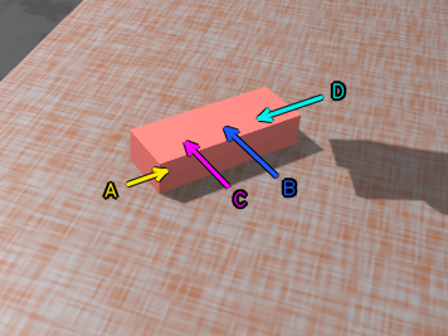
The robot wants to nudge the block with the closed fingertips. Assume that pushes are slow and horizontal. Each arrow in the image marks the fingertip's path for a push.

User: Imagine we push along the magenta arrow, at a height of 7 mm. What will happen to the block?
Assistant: It slides, and turns clockwise by about 40° (seen from above).
